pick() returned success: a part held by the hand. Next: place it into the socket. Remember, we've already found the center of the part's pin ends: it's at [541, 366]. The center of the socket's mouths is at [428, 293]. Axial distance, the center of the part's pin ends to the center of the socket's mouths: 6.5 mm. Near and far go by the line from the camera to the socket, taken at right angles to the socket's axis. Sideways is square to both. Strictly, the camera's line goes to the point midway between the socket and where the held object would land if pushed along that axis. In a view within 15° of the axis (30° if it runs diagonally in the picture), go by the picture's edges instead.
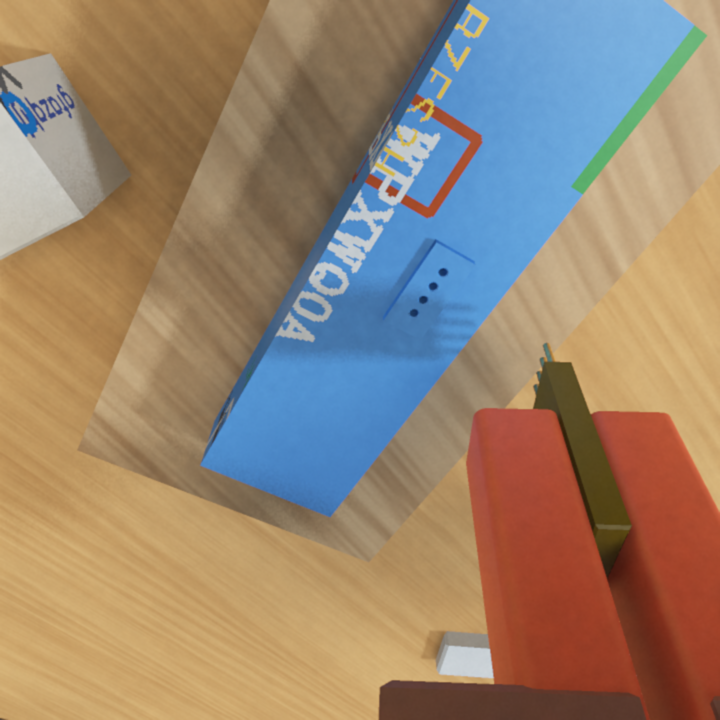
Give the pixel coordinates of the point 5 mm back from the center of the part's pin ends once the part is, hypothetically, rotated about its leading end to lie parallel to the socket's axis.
[550, 386]
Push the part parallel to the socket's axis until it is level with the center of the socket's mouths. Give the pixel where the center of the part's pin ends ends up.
[530, 343]
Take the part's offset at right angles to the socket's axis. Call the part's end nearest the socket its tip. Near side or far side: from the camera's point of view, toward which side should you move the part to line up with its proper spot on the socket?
Near side
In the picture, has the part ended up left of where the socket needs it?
No
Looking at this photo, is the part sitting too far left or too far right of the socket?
It's sitting too far right.
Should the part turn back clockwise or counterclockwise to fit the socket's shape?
clockwise
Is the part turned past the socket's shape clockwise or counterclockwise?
counterclockwise
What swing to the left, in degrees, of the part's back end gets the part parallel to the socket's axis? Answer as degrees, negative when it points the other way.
-5
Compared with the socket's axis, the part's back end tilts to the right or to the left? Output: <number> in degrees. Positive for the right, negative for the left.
-5
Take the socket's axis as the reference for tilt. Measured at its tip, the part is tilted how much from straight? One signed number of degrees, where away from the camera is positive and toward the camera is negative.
-5°
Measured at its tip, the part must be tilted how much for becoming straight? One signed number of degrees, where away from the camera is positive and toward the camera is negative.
+5°
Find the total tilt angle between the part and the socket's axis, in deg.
7°
